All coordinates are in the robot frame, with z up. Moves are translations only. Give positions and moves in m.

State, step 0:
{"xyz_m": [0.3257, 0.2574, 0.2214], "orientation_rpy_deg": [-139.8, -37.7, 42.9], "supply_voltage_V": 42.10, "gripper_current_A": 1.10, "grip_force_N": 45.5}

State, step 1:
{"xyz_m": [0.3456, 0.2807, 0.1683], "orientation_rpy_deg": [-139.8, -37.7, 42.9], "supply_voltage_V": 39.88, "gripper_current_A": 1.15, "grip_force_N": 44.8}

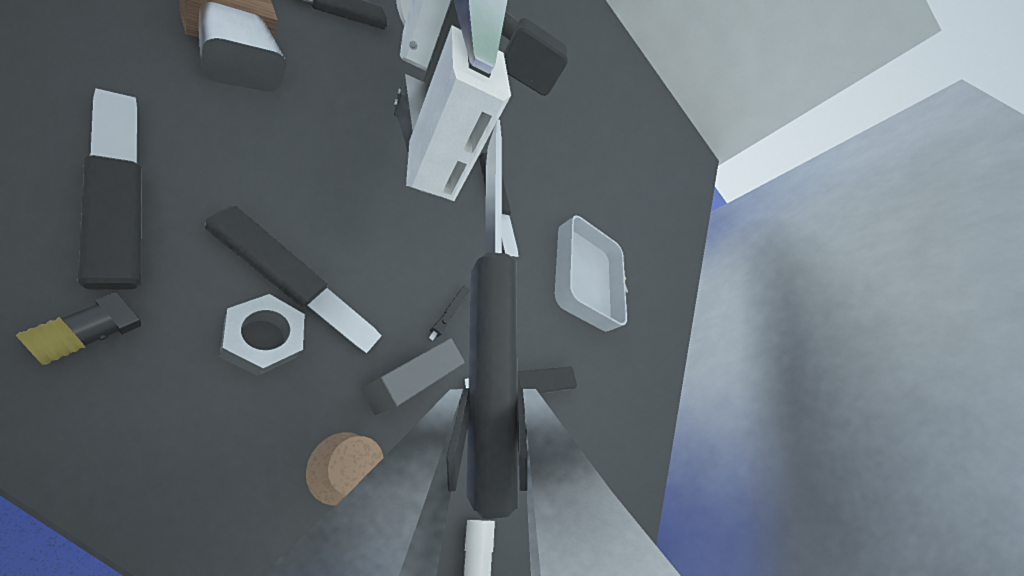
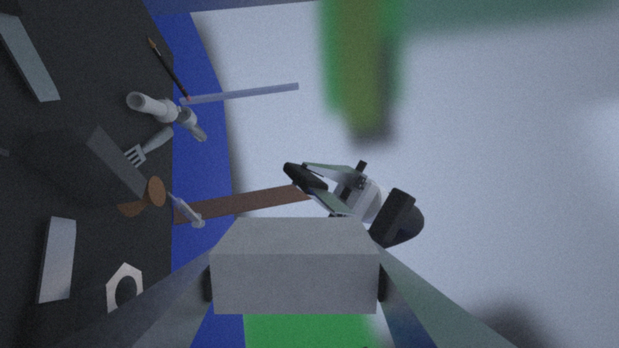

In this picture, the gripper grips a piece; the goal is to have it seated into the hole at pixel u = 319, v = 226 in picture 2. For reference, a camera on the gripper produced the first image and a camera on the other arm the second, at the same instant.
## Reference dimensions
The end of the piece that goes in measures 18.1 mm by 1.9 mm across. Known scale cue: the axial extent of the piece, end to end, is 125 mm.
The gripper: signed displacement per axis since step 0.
[0.0199, 0.0233, -0.0531]
